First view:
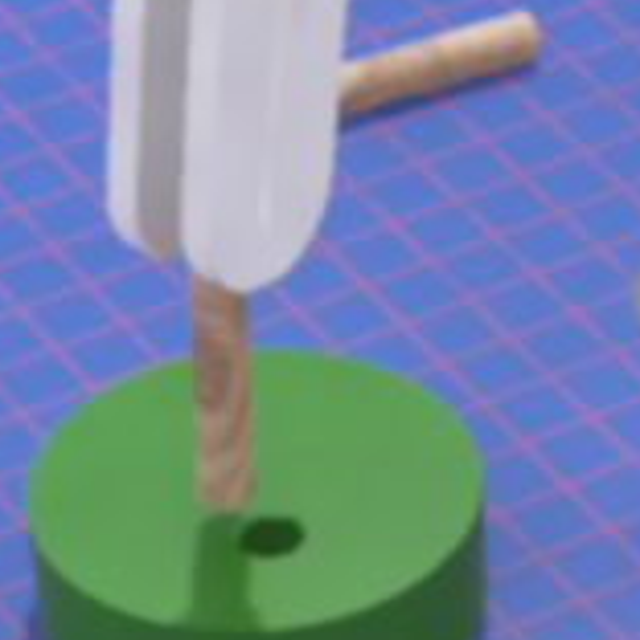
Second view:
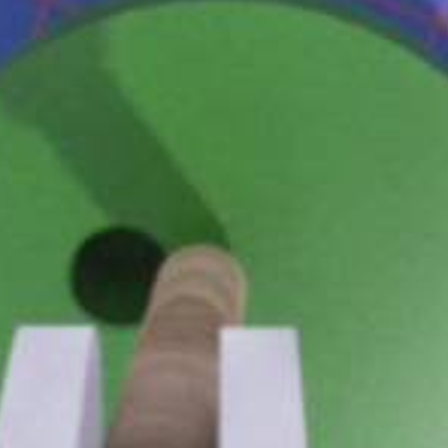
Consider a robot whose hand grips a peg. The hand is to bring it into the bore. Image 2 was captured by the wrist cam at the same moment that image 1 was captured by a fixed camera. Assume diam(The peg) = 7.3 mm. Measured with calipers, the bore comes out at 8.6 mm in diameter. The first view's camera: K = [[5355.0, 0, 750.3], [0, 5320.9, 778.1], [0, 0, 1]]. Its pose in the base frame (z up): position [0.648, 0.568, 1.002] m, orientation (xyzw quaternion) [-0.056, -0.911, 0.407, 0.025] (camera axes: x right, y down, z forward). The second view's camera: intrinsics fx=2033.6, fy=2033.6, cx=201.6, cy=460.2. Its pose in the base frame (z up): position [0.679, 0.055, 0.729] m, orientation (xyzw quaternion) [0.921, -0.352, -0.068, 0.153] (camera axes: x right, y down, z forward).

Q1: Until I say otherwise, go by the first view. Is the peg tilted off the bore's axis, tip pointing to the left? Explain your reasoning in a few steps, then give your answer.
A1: Tip at (225, 491)
30 mm back along its center line: (219, 308)
If it were straight, that would be at (209, 305)
The difference has a component of 9.1 px to the right
At about 8.03 px/mm, that's 9.1 / 8.03 = 1.1 mm
Its tail end leans asin(1.1 / 30) = 2° that way, so its tip points to the left
Final answer: yes
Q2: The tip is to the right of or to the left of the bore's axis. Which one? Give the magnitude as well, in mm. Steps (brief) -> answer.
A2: Tip at (225, 491), bore at (270, 535)
Gap along the axis ≈ 4.4 mm
Pushed straight in, it lands at (227, 517)
Its miss has a component of 41.4 px to the left
Scale that way ≈ 7.78 px/mm
Offset = 41.4 / 7.78 = 5.3 mm
Final answer: 5.3 mm left
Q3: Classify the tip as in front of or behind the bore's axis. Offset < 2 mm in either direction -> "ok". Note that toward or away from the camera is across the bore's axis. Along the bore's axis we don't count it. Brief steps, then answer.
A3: The first view: tip at (225, 491), bore at (270, 535)
The second view: tip at (201, 288), bore at (119, 278)
Let g be the gap along the axis, d the offset away from the first view's camera, and s the offset to the right in the first view
s ≈ -5.3 mm
In the first view it looks 6.1 mm out along the axis: 0.78 g + 0.63 d = 6.1
In the second view it looks 6.6 mm across the axis (right is positive): 0.82 d - 0.57 s = 6.6
Solving: g = 4.3 mm, d = 4.4 mm
Final answer: behind
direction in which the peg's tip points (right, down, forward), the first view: [-0.04, 0.73, 0.68]
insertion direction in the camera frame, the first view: [0.00, 0.74, 0.67]
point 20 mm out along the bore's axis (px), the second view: (104, 345)
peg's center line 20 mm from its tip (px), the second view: (184, 360)
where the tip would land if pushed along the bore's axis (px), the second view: (202, 275)
